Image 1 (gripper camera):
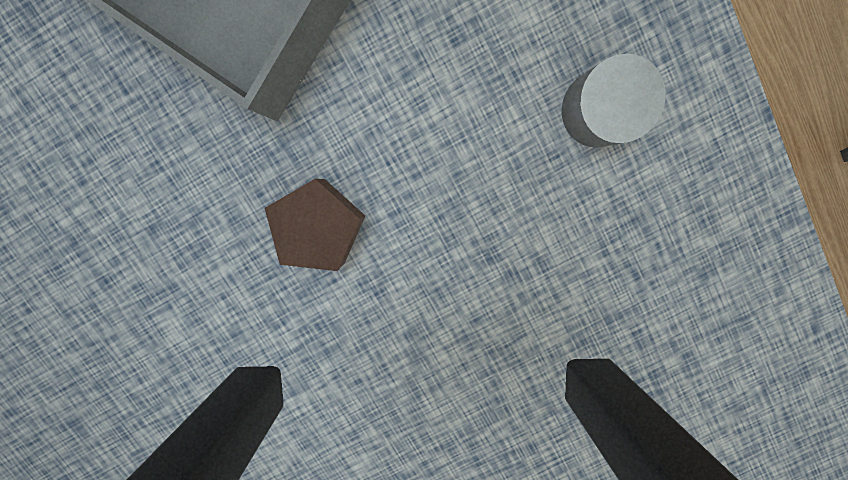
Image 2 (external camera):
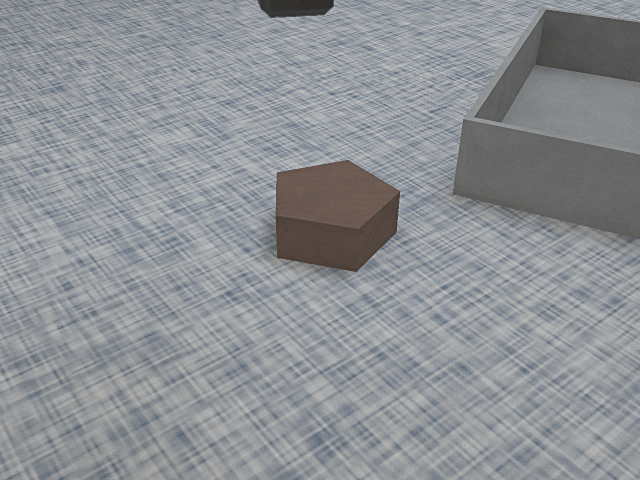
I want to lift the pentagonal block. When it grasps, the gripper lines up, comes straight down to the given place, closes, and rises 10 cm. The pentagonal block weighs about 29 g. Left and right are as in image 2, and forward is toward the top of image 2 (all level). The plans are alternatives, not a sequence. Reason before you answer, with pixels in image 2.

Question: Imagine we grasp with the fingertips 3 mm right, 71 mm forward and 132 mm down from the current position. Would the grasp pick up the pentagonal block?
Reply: Open fingertips: (280, 172) and (308, 277)
Their height above the table: 8 mm
Way in: clear.
The fingers overlap it by 14 mm from their tips.
Width at the pads: 43 mm
Once gripped, the pads press on it about 20° from head-on.
Weight: about 29 g
Center of mass: (331, 213), 18 mm horizontally from the middle of where it's gripped
The pads can hold that.
Answer: Yes.

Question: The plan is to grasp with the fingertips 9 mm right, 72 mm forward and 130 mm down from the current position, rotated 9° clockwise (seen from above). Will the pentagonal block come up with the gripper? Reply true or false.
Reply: Open fingertips: (306, 168) and (306, 274)
Their height above the table: 10 mm
Way in: clear.
The fingers overlap it by 12 mm from their tips.
Width at the pads: 47 mm
Once gripped, the pads press on it about 20° from head-on.
Weight: about 29 g
Center of mass: (331, 213), 11 mm horizontally from the middle of where it's gripped
The pads can hold that.
Answer: true

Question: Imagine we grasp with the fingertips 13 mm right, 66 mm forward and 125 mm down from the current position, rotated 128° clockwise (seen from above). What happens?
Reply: Open fingertips: (233, 189) and (404, 239)
Their height above the table: 15 mm
Way in: clear.
The fingers overlap it by 8 mm from their tips.
Width at the pads: 50 mm
Once gripped, the pads press on it about 20° from head-on.
Weight: about 29 g
Center of mass: (331, 213), 8 mm horizontally from the middle of where it's gripped
The pads can hold that.
Answer: It's held firmly, and lifts cleanly.
